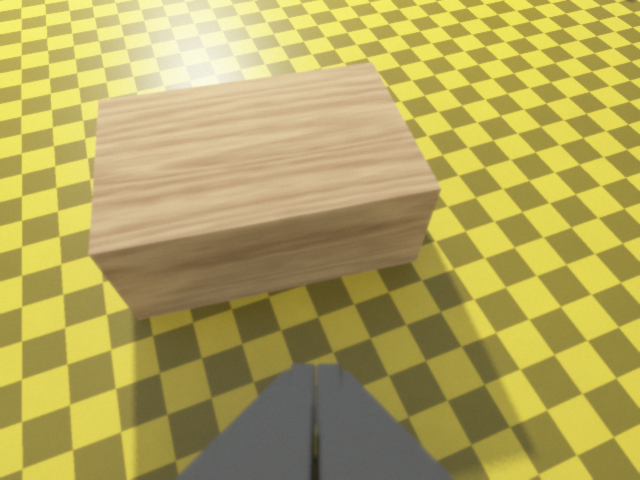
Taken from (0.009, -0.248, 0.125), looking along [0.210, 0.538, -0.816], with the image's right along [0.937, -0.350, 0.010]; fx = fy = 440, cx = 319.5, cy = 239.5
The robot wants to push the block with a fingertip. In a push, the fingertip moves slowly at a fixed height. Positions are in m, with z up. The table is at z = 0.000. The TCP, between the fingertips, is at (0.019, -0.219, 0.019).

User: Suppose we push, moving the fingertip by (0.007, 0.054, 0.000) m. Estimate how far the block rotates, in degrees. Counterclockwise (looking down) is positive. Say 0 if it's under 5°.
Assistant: 0

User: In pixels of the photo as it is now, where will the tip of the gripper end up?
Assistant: (275, 217)

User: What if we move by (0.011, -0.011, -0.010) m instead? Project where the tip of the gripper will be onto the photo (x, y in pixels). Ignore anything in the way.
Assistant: (374, 431)

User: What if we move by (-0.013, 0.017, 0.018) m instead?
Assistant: (233, 315)

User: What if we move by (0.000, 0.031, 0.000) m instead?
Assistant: (276, 285)
